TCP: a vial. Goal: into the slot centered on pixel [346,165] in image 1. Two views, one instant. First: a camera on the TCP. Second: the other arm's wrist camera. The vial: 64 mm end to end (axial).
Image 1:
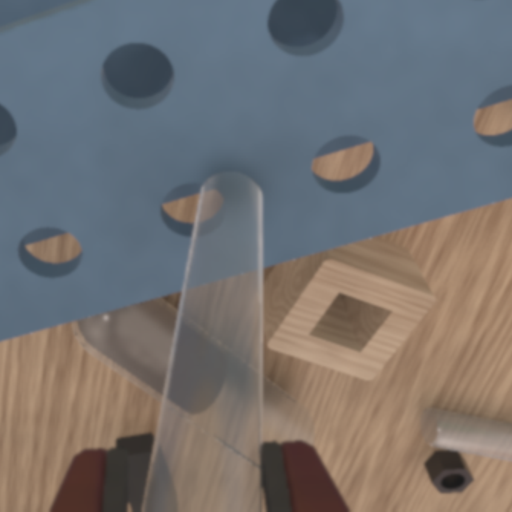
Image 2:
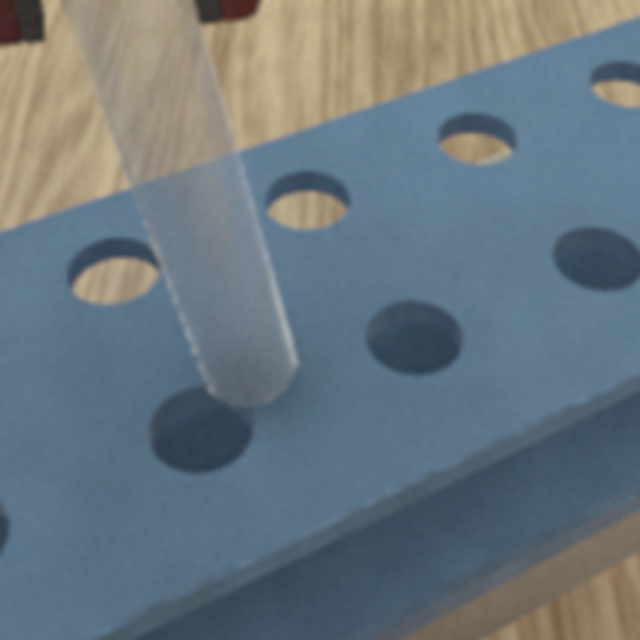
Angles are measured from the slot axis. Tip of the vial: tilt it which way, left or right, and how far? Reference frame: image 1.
7.3° to the left

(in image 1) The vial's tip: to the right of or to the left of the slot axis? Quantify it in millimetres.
20 mm left

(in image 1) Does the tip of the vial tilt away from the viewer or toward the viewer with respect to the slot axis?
away
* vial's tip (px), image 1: (231, 195)
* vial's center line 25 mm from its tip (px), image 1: (221, 301)
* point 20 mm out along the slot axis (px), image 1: (386, 244)
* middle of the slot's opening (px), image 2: (414, 337)
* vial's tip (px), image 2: (252, 373)
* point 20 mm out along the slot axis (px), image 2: (424, 217)
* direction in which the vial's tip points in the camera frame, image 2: [0.16, 0.72, 0.67]
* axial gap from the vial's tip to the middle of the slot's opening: 2 mm
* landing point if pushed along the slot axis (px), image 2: (253, 386)
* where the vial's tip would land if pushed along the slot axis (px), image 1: (229, 187)

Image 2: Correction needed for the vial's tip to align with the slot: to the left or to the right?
right

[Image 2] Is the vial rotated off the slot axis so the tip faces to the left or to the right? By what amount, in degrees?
9.4° right

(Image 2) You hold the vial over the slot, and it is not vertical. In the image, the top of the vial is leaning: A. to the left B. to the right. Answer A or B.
A
